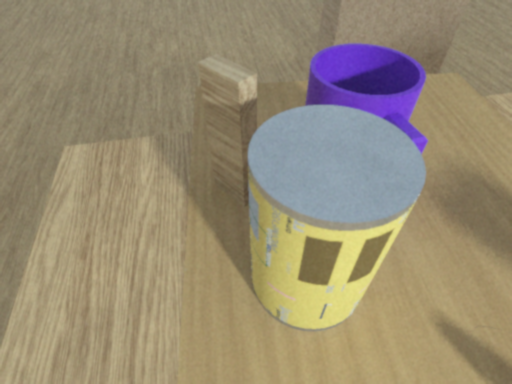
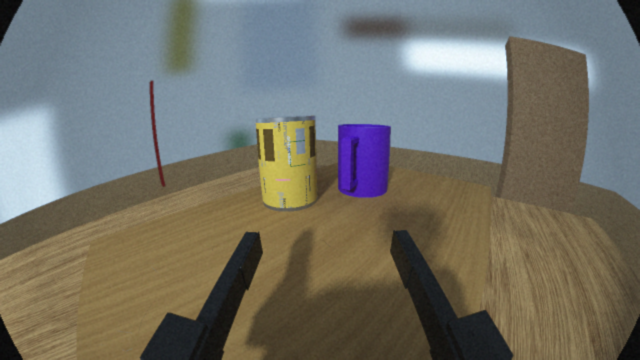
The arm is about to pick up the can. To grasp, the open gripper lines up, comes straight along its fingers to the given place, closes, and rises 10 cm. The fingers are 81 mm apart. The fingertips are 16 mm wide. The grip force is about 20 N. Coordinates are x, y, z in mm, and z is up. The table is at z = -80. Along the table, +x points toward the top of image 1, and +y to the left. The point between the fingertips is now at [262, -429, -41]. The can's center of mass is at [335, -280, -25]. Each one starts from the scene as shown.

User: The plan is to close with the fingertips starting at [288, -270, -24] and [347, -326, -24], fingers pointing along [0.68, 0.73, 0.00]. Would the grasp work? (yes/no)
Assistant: no

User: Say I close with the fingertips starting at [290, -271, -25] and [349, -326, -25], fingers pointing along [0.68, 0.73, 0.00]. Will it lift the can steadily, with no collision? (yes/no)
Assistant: no

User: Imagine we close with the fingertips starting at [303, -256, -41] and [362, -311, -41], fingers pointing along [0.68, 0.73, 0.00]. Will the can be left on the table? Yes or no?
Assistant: No

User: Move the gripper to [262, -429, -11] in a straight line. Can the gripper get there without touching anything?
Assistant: Yes.
